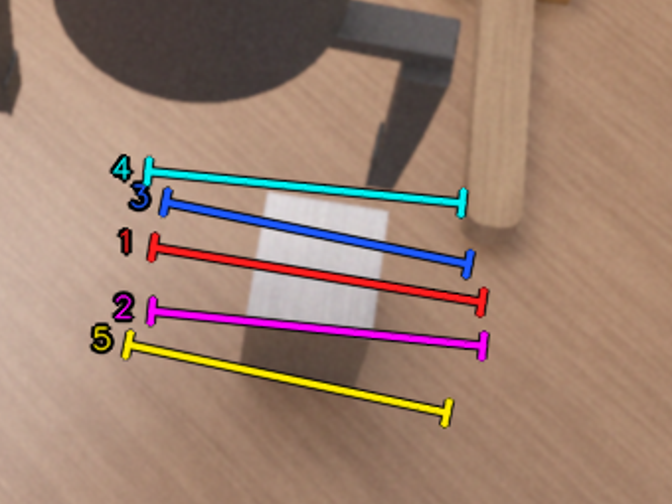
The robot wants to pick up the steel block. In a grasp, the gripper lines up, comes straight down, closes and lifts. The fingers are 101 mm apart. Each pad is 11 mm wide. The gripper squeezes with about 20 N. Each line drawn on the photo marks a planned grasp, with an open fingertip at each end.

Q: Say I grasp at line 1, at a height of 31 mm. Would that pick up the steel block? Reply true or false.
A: true
